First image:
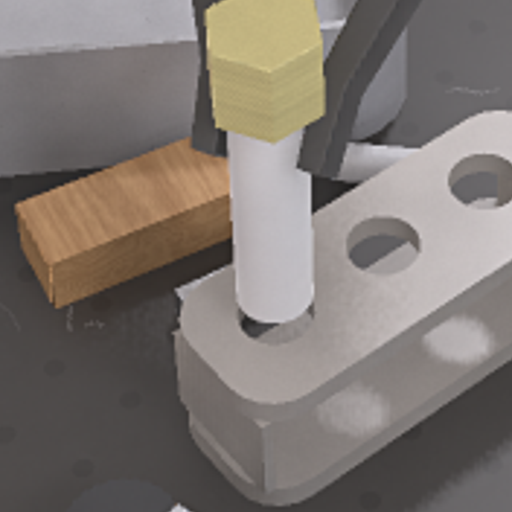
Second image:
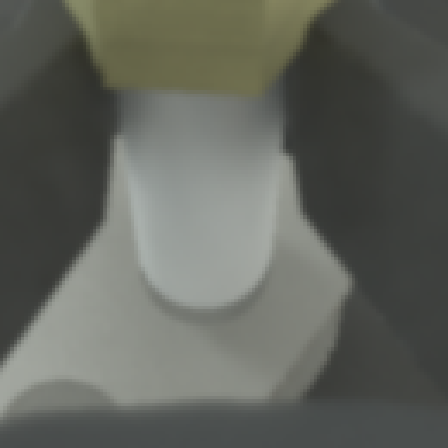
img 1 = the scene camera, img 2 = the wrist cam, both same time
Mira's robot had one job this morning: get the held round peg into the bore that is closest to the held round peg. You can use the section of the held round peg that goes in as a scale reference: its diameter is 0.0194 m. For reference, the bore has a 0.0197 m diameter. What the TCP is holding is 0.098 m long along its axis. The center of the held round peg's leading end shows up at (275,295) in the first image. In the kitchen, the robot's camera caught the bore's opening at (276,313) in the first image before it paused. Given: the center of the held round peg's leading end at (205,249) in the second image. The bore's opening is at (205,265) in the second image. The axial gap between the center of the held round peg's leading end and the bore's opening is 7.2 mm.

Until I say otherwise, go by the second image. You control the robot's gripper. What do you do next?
It's lined up and straight, so push it straight in.
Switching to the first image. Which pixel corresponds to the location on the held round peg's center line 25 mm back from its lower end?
(272,231)
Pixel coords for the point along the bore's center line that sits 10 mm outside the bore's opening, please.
(274,288)
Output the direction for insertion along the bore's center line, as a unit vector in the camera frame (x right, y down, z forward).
[-0.04, 0.73, 0.68]
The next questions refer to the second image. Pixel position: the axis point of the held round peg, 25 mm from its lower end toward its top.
(203,181)
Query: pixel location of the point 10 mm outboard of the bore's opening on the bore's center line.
(205,242)
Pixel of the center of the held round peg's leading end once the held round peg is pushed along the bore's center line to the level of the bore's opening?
(205,265)
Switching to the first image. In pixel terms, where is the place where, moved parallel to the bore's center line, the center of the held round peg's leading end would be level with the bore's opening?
(276,313)
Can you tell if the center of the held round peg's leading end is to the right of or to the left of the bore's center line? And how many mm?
0.0 mm
